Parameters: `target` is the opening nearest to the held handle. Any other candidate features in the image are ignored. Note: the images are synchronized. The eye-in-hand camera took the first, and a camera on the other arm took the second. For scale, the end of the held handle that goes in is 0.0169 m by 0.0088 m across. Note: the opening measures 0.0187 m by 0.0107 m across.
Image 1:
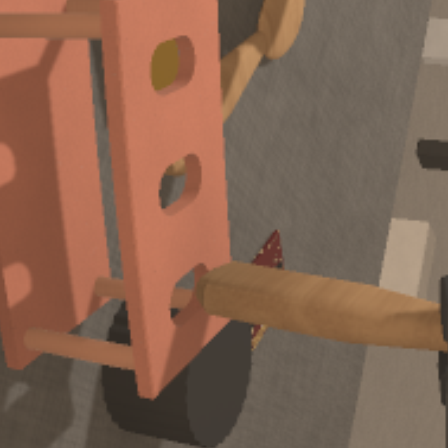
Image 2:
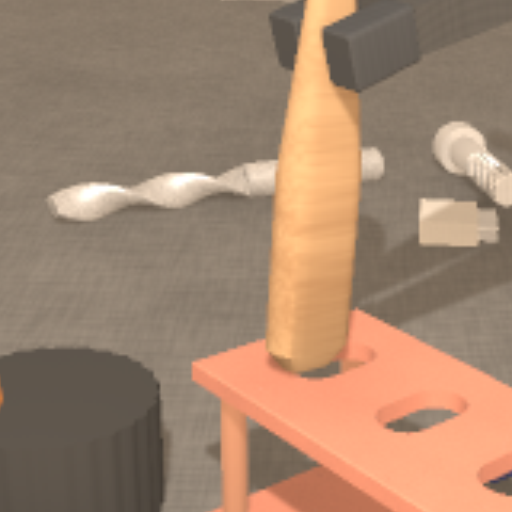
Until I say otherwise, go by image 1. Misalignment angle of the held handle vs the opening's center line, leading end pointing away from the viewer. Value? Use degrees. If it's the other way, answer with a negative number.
4

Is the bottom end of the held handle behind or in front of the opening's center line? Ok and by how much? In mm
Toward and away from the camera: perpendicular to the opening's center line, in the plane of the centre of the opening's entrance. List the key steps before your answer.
Image 1: leading end at (207, 284), opening at (190, 294)
Image 2: leading end at (305, 363), opening at (332, 359)
Let g be the gap along the axis, d the offset away from image 1's camera, and s the offset downward in image 1
s ≈ -2.8 mm
In image 1 it looks 3.4 mm out along the axis: 0.9 g + 0.44 d = 3.4
In image 2 it looks -4.9 mm across the axis (right is positive): -0.97 d - 0.22 s = -4.9
Solving: g = 1.0 mm, d = 5.7 mm
Final answer: Behind, 5.7 mm

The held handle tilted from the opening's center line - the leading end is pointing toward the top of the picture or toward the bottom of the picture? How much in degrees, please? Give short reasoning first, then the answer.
Leading end at (207, 284)
50 mm back along its center line: (422, 324)
If it were straight, that would be at (427, 312)
The difference has a component of 12.5 px toward the bottom of the picture
At about 4.9 px/mm, that's 12.5 / 4.9 = 2.6 mm
Its rear end leans asin(2.6 / 50) = 3° that way, so its leading end points toward the top of the picture
Final answer: Up, 3 deg
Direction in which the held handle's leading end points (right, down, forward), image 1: [-0.94, -0.13, 0.32]
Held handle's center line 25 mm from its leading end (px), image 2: (314, 236)
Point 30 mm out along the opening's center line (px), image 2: (336, 211)
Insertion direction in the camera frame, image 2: [-0.06, 0.91, 0.42]
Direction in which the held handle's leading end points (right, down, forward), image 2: [-0.11, 0.93, 0.35]
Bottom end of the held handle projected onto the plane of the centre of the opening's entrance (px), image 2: (305, 368)
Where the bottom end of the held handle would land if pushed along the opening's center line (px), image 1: (203, 283)
